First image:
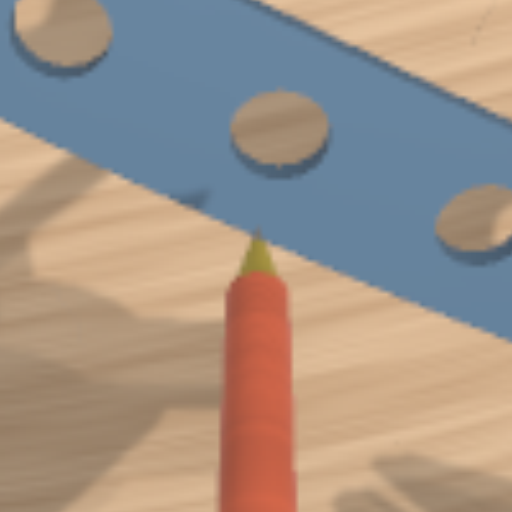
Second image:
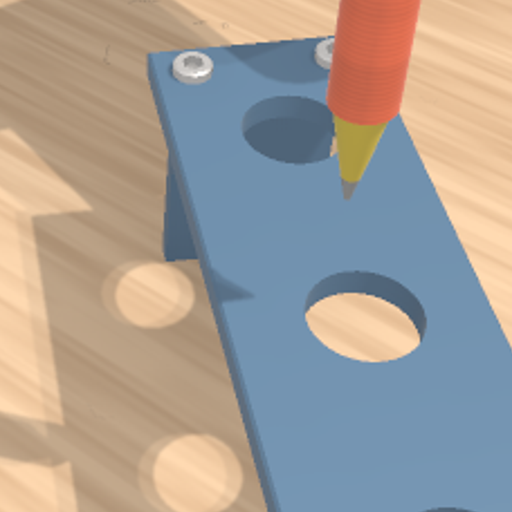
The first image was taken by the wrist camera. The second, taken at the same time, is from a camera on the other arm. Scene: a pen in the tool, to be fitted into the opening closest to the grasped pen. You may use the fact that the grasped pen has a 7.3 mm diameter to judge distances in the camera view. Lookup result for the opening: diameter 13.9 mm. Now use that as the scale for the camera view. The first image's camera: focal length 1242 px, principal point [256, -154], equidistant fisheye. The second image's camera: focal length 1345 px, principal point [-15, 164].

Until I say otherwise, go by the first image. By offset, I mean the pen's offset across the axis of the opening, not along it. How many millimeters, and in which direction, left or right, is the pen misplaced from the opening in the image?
3.1 mm, left

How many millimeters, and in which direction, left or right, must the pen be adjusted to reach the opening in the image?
3.1 mm, right

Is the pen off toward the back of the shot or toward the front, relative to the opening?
Toward the back

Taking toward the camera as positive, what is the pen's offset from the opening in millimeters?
-3.3 mm

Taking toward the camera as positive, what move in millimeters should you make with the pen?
3.3 mm
